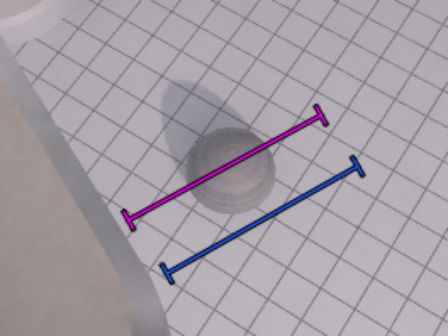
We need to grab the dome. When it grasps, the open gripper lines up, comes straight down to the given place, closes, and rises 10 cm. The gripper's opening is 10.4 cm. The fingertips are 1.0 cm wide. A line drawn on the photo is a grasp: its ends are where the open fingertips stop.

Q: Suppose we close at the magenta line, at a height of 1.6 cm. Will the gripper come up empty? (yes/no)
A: yes
